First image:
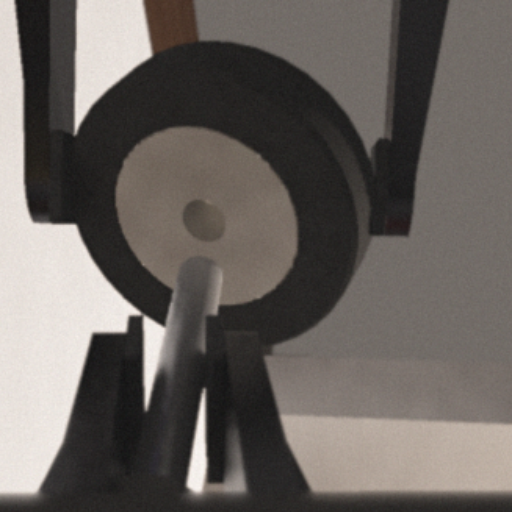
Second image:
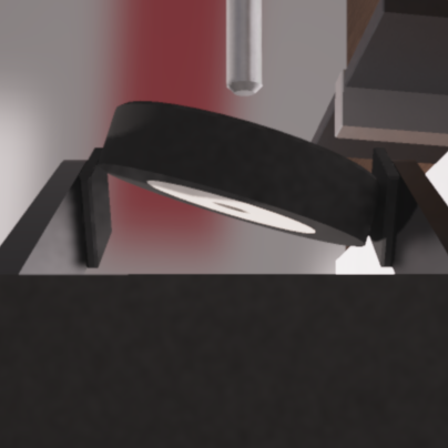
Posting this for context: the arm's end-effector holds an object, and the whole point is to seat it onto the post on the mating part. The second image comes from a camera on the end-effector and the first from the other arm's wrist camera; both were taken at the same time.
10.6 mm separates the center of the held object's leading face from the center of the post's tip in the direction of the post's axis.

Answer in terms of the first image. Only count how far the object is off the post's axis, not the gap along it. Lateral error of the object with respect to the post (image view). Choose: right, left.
Left

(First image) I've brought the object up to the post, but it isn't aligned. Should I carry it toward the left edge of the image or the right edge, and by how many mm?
The right edge, 1.1 mm

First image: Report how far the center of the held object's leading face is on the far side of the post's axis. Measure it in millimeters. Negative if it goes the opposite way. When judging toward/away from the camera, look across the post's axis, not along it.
-1.8

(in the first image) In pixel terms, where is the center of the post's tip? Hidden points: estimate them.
(201, 270)

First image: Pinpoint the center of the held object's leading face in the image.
(203, 221)

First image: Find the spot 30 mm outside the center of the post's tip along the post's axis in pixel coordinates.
(220, 172)

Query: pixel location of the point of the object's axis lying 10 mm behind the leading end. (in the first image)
(228, 192)

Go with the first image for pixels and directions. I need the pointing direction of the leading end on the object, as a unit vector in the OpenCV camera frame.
[-0.39, 0.58, -0.72]

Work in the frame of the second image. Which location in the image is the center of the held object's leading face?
(248, 149)

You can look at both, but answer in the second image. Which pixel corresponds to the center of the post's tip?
(244, 93)

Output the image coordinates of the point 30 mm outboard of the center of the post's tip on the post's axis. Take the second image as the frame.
(244, 260)

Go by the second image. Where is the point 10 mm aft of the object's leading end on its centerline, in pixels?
(232, 203)

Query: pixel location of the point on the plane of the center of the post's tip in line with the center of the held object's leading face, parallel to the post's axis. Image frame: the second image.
(248, 90)

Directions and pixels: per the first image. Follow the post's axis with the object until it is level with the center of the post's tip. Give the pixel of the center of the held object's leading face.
(196, 258)

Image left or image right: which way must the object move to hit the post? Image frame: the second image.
Image left

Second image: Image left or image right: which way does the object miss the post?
Image right

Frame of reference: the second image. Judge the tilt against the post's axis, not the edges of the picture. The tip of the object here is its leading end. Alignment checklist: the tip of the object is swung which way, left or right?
right

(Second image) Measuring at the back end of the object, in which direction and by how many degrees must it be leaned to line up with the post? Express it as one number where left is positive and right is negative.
-16.5°
